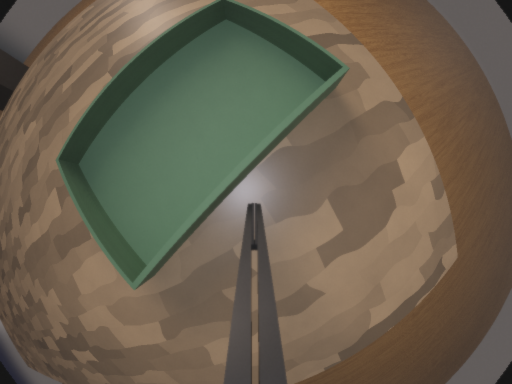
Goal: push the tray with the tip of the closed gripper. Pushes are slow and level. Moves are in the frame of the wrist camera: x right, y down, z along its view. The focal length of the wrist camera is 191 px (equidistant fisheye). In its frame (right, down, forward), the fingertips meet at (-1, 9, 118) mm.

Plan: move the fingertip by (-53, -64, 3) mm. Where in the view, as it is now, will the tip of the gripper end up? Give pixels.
(179, 115)

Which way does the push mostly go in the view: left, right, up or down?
up

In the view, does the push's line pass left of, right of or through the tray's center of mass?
Through it

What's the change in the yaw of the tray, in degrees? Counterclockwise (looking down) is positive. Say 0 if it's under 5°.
0

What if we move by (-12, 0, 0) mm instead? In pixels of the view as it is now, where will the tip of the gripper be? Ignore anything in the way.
(235, 206)

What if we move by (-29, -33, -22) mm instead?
(198, 146)

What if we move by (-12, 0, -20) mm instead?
(231, 209)

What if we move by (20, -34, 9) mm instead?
(284, 155)

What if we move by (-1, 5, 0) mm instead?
(251, 215)
